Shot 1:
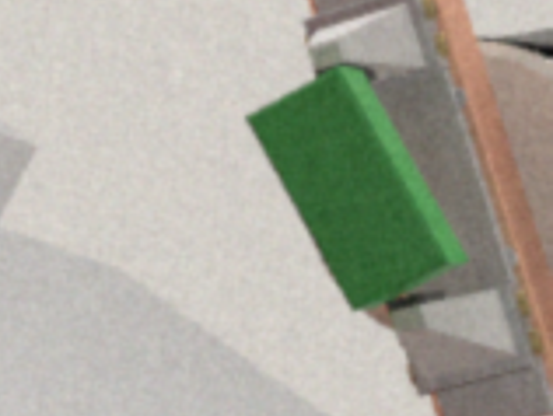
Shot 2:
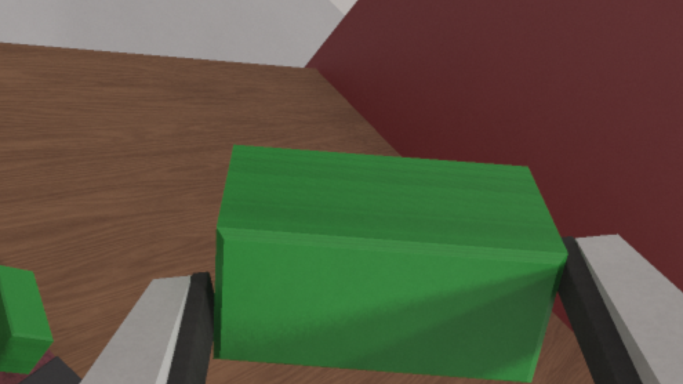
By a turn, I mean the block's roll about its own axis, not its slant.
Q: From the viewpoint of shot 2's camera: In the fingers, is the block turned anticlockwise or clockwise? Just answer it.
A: clockwise

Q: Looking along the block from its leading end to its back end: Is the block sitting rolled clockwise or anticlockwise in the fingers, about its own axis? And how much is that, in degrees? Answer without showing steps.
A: 11.8° anticlockwise

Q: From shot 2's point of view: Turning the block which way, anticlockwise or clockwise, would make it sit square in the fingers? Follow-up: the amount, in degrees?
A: 11.8° anticlockwise
